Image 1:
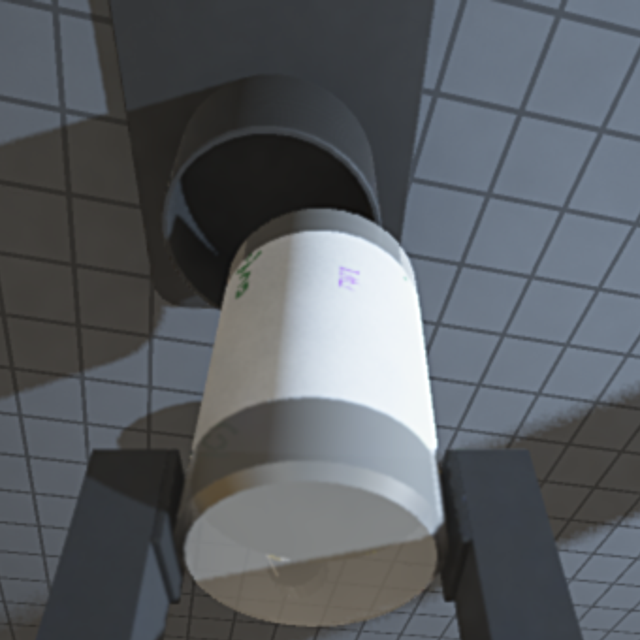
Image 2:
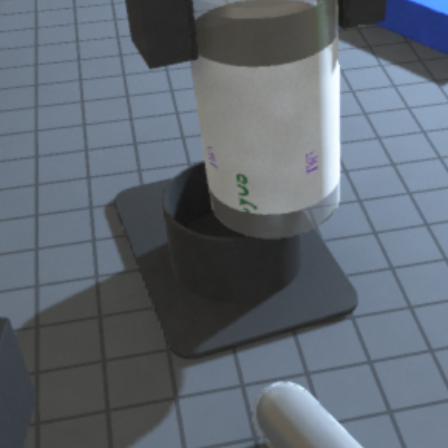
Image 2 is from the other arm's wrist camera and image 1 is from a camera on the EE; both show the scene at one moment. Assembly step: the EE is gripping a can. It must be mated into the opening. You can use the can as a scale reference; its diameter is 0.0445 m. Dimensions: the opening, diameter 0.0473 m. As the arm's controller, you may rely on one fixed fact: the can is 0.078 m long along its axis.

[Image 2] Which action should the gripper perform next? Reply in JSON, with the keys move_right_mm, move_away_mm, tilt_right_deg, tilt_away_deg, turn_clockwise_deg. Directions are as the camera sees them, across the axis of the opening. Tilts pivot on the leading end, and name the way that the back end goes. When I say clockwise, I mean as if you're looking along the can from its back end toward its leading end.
{"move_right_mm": -15.1, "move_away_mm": 8.3, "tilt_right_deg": 2, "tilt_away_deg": 0, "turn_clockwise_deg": 0}

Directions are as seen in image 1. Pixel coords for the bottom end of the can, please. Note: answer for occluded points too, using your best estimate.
(322, 291)

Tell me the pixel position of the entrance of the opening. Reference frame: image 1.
(272, 237)

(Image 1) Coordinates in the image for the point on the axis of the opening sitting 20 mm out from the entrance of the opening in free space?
(268, 288)

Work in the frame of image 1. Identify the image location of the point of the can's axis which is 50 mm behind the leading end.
(316, 440)

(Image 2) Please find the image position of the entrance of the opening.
(232, 195)

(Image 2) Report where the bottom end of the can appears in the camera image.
(275, 201)

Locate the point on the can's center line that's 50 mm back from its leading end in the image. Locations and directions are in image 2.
(265, 68)

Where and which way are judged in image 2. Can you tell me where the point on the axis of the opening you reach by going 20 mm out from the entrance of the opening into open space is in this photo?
(228, 146)

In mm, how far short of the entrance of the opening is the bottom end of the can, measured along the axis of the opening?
2.3 mm

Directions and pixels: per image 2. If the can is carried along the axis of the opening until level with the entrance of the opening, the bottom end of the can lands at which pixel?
(276, 207)

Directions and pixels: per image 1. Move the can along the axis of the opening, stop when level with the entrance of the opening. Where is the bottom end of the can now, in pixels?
(322, 286)
